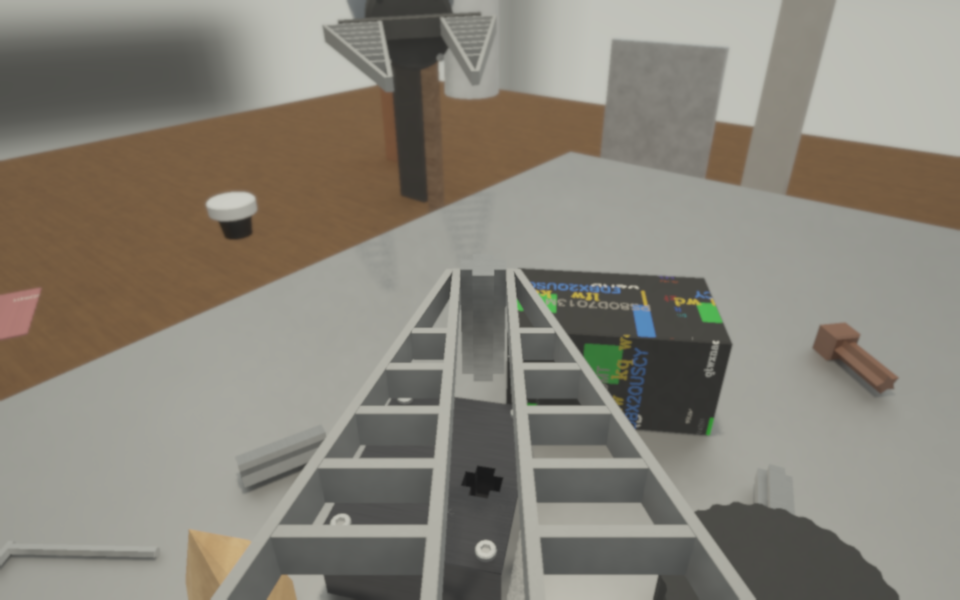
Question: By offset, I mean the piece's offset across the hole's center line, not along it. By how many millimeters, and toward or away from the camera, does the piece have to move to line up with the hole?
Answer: 0.9 mm away from the camera.
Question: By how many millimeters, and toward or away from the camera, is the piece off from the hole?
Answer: 0.9 mm toward the camera.
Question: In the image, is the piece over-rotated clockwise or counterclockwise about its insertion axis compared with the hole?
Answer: counterclockwise
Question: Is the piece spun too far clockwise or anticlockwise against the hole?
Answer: anticlockwise
